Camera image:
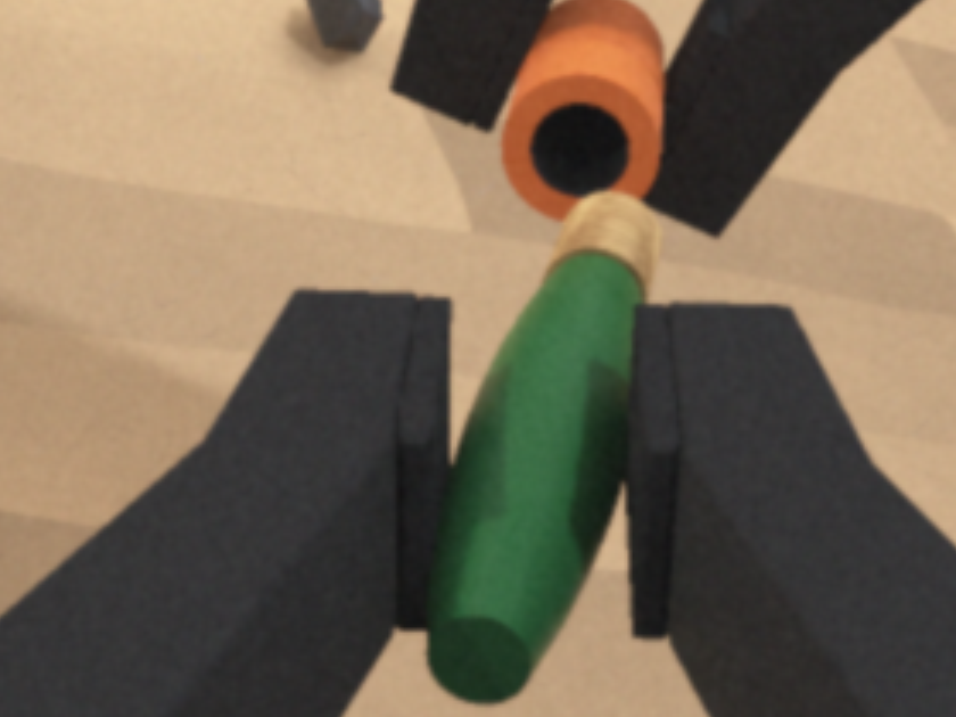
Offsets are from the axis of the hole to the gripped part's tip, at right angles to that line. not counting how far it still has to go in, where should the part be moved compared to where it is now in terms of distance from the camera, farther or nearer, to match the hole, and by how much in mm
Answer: nearer, 3.9 mm
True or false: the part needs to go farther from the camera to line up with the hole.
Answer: False
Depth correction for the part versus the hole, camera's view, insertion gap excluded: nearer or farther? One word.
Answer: nearer
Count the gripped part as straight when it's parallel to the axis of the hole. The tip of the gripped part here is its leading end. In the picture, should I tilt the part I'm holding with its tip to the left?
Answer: Yes
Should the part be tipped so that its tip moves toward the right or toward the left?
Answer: Its tip should move toward the left.
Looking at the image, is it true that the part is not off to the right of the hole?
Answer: No
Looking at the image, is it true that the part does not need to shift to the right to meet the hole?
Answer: Yes
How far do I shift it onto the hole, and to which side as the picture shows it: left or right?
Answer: 3.1 mm to the left
